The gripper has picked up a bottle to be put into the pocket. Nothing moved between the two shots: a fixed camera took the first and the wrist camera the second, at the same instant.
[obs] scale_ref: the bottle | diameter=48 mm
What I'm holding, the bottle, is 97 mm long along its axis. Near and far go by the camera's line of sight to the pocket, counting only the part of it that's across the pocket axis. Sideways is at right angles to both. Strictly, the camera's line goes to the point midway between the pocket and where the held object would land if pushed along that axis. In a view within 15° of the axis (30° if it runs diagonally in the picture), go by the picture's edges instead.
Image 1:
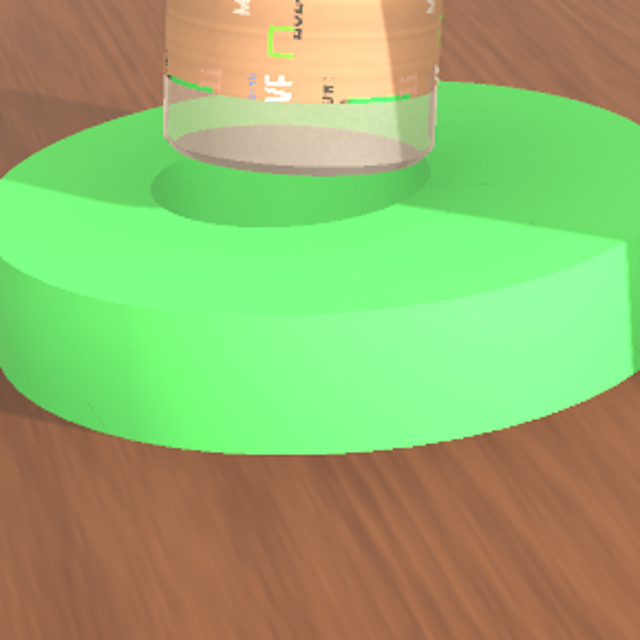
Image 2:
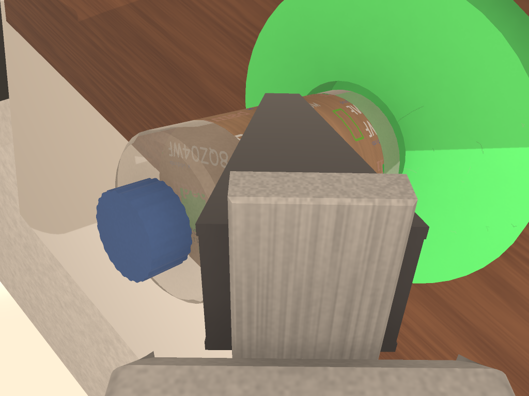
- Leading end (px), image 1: (298, 149)
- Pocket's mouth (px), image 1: (290, 178)
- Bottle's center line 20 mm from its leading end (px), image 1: (303, 36)
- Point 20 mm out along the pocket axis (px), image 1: (282, 70)
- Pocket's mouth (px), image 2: (346, 144)
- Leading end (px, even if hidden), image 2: (344, 152)
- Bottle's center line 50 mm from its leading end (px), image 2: (254, 186)
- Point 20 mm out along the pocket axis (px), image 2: (316, 163)
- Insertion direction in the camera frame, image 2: [0.65, -0.43, 0.63]
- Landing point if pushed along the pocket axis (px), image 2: (353, 146)
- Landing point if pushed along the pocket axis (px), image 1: (300, 183)
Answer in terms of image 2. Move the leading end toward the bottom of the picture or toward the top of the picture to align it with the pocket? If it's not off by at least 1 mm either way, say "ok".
Up
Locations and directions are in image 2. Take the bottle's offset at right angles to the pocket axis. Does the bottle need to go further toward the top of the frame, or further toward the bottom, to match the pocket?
Further toward the top
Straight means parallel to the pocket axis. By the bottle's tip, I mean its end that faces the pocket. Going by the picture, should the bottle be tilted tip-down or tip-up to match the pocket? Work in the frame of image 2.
tip-up
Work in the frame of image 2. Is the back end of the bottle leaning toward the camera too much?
Yes
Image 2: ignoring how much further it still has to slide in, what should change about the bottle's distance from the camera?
make it farther
